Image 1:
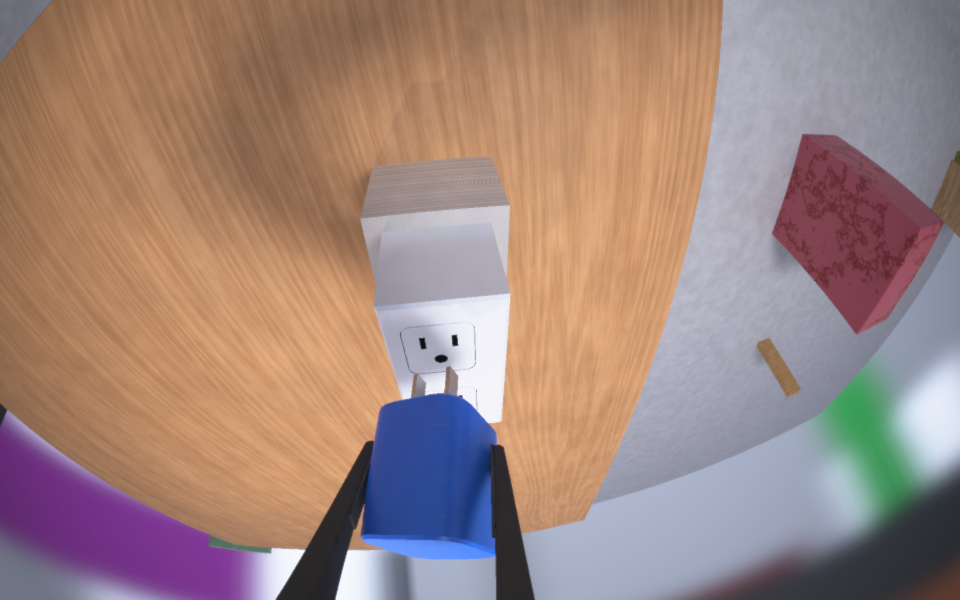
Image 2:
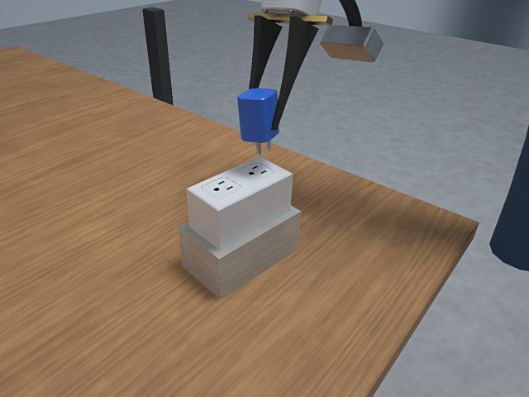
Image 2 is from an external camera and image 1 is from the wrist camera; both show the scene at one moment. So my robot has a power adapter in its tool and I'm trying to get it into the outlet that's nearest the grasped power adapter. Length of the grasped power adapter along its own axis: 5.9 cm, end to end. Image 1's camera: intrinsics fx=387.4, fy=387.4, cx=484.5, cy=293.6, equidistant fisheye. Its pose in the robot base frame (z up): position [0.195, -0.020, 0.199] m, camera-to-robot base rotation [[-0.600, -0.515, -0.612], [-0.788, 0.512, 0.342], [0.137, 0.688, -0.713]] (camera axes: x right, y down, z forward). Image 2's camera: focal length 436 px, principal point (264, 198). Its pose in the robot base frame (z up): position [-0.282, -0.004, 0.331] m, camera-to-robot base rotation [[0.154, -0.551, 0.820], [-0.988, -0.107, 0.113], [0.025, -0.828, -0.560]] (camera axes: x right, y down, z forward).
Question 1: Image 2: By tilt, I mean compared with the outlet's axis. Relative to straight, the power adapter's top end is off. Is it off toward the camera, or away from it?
away
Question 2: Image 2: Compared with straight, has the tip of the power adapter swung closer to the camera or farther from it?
closer
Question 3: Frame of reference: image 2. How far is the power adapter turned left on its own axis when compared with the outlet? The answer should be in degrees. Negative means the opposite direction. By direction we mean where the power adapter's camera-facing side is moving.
-23
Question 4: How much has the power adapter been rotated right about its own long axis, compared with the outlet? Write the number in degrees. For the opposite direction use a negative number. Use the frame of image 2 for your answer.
+23
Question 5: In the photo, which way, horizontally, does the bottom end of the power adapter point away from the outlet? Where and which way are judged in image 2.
Right
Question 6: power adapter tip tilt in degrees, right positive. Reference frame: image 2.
5
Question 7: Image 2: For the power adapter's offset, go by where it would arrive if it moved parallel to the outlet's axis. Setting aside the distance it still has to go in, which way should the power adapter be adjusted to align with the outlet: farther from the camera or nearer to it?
Nearer
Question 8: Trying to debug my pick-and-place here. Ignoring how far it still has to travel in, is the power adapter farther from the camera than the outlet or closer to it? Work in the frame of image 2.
Farther
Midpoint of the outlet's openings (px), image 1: (439, 350)
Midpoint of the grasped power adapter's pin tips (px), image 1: (442, 382)
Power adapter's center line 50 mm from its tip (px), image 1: (433, 521)
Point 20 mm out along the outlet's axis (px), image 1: (443, 392)
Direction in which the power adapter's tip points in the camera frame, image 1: [0.00, -0.69, 0.73]
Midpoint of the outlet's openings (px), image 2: (255, 171)
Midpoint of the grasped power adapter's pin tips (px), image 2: (261, 151)
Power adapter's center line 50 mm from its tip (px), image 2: (258, 102)
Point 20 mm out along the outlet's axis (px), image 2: (255, 154)
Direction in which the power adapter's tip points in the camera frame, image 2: [0.06, 0.88, 0.47]
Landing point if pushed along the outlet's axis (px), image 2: (261, 169)
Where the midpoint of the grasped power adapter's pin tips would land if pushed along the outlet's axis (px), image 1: (439, 338)
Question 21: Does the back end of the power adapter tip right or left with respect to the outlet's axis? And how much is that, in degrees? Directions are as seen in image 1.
Left, 8°
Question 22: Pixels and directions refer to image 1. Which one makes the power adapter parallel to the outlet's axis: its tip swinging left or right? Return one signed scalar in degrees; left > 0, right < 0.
+8
